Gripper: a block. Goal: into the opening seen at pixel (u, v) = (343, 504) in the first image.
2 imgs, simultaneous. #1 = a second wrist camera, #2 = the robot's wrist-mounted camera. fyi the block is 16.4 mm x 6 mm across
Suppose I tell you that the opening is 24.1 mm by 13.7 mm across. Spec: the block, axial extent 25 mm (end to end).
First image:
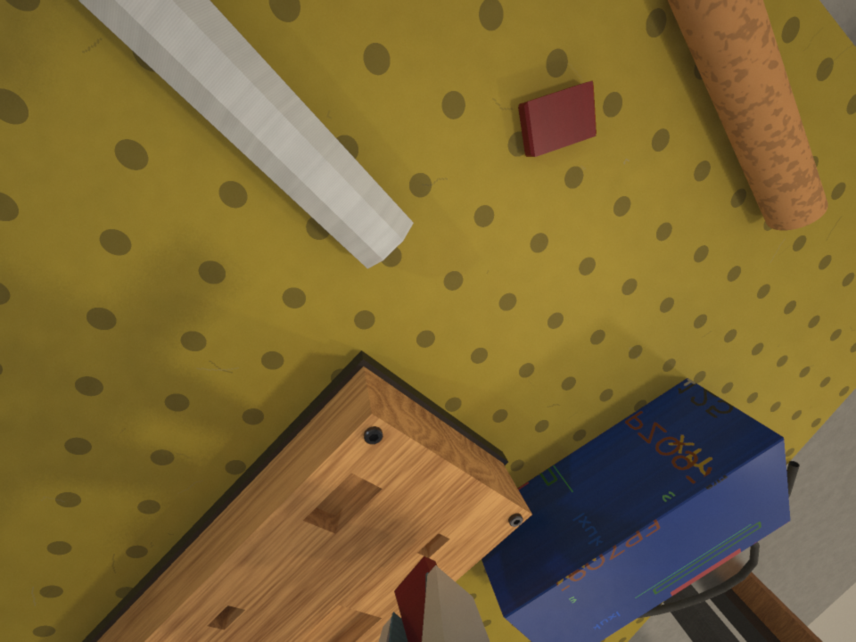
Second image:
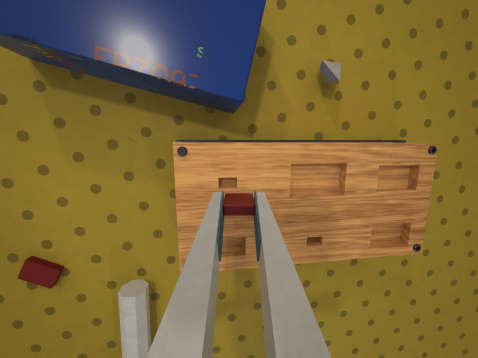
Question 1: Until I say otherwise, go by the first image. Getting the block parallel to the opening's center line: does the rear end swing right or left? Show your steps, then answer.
Leading end at (414, 573)
10 mm back along its center line: (423, 600)
If it were straight, that would be at (420, 603)
The difference has a component of 3.3 px right
At about 3.01 px/mm, that's 3.3 / 3.01 = 1.1 mm
Its rear end leans asin(1.1 / 10) = 6° that way, so its leading end points left
Answer: left
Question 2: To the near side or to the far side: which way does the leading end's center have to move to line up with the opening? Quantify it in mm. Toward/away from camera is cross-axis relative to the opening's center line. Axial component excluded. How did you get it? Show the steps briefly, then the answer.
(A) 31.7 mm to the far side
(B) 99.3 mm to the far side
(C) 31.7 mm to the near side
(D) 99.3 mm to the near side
The first image: leading end at (414, 573), opening at (343, 504)
The second image: leading end at (239, 197), opening at (228, 247)
Let g be the gap along the axis, d the offset away from the first image's camera, and s the offset to the right in the first image
s ≈ 20.7 mm
In the first image it looks 26.2 mm out along the axis: 0.76 g + 0.65 d - 0.06 s = 26.2
In the second image it looks -27.1 mm out along the axis: 0.48 g - 0.54 d - 0.69 s = -27.1
Solving: g = 9.0 mm, d = 31.7 mm
Answer: C
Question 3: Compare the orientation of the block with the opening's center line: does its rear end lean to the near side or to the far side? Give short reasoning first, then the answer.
Leading end at (414, 573)
10 mm back along its center line: (423, 600)
If it were straight, that would be at (420, 603)
The difference has a component of 1.7 px to the near side
At about 1.74 px/mm, that's 1.7 / 1.74 = 1.0 mm
Its rear end leans asin(1.0 / 10) = 6° that way, so its leading end points to the far side
Answer: near side
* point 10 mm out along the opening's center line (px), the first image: (344, 531)
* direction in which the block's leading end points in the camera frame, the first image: [-0.34, -0.29, 0.89]
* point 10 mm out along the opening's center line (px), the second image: (229, 255)
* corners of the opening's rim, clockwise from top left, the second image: (210, 239), (245, 236), (245, 255), (210, 258)
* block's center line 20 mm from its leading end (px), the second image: (239, 207)
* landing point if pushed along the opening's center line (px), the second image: (236, 194)
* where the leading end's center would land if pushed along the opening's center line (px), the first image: (409, 549)
